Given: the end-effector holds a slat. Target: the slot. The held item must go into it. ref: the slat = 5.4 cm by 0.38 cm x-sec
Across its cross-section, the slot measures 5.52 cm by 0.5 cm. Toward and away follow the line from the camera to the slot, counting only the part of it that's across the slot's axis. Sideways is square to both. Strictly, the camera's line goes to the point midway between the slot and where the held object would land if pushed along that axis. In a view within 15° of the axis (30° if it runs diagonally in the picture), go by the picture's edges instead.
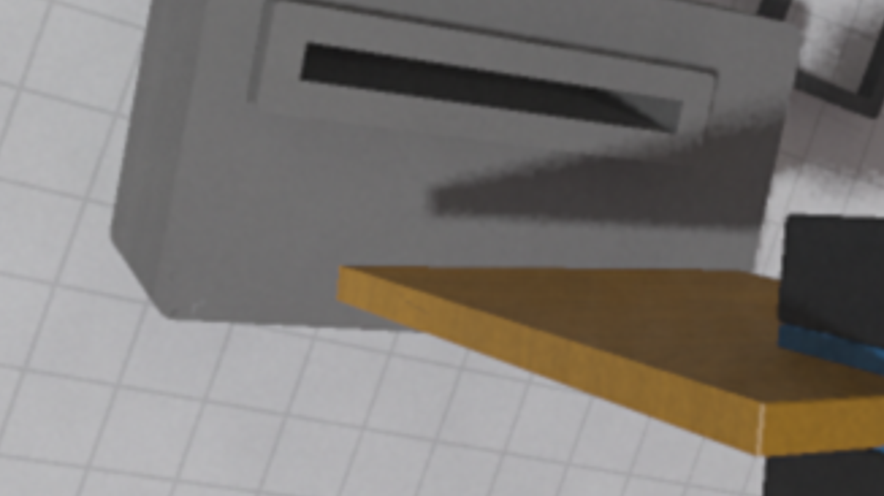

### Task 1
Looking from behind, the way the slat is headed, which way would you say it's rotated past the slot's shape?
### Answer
Counterclockwise.
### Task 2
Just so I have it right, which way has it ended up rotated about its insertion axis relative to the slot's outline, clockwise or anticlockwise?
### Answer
Anticlockwise
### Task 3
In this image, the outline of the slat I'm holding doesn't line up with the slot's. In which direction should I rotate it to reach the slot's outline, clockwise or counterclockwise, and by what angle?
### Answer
Clockwise, 3°.
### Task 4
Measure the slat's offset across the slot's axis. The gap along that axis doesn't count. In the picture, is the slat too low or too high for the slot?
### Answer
It's too low in the picture.
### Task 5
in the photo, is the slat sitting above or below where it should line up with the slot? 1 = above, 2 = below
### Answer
2
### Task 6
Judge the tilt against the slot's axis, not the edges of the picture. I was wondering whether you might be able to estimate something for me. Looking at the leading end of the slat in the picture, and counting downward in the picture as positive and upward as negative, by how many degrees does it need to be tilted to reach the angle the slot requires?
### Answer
-9°
